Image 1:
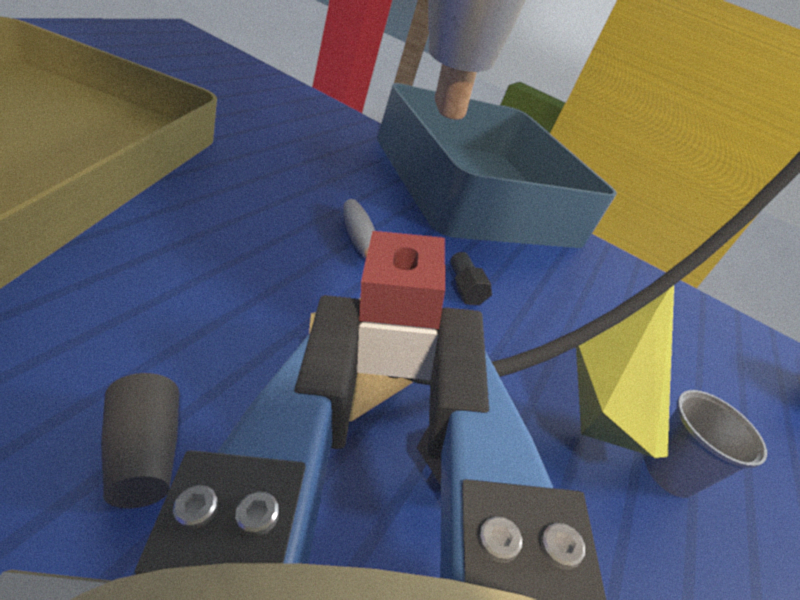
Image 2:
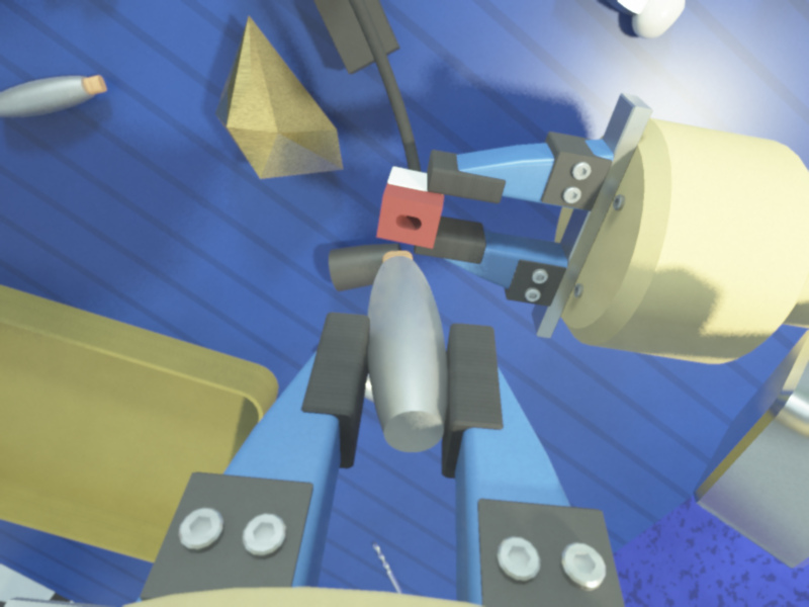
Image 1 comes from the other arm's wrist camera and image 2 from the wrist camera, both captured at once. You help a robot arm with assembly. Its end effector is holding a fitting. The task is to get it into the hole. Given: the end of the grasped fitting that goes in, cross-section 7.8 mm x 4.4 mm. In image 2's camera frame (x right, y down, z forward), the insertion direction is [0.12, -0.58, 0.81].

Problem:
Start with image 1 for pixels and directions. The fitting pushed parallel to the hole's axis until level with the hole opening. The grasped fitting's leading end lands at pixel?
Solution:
(429,259)
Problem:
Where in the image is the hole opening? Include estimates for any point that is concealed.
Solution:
(405,258)
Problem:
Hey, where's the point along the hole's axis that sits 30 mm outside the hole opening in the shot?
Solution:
(422,97)
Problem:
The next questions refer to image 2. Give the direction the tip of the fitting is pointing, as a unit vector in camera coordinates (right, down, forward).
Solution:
[-0.05, -0.53, 0.85]
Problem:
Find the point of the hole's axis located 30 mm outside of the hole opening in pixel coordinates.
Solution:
(396,274)
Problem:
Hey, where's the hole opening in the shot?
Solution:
(408,222)
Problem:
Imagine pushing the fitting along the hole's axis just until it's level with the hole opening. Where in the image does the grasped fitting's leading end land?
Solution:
(409,209)
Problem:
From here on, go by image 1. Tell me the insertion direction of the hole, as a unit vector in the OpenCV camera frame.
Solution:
[-0.08, 0.80, 0.59]
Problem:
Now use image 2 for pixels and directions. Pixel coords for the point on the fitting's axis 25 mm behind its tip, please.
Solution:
(402,310)
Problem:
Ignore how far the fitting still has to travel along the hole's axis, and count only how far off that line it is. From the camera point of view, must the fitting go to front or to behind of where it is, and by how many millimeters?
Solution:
To behind, 4 mm
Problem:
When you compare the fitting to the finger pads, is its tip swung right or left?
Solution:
Left
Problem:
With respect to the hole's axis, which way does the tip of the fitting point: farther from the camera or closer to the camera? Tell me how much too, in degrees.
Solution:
6 degrees farther
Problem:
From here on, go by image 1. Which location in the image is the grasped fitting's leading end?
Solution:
(449,107)
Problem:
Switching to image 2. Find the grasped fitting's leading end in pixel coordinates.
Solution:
(397,258)
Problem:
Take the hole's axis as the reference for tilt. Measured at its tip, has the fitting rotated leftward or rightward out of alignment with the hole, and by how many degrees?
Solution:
Leftward, 9°
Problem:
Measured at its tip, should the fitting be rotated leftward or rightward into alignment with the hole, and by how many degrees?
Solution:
Rightward, 9°
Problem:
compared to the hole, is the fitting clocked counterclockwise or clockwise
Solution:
counterclockwise
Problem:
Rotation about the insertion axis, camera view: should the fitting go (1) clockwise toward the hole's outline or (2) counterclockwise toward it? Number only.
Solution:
1
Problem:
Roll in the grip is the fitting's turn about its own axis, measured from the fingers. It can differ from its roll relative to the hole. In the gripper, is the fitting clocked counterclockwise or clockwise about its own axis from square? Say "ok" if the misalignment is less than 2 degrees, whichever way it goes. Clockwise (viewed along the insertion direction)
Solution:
Counterclockwise
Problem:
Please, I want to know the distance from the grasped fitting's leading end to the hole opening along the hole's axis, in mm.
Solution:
29
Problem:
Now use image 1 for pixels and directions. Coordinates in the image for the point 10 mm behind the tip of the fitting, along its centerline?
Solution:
(464,43)
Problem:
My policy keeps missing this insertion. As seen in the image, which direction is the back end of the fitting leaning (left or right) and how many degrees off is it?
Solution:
Right, 5 degrees
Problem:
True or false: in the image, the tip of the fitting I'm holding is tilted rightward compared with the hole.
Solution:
False
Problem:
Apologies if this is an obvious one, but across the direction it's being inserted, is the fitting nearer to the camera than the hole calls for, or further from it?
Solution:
further
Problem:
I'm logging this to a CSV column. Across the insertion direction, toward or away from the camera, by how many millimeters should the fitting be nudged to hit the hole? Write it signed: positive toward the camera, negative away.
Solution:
1
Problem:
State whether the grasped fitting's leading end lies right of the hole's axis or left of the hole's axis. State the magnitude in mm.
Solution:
4 mm right
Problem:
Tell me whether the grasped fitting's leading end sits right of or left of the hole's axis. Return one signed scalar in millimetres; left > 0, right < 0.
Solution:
-4
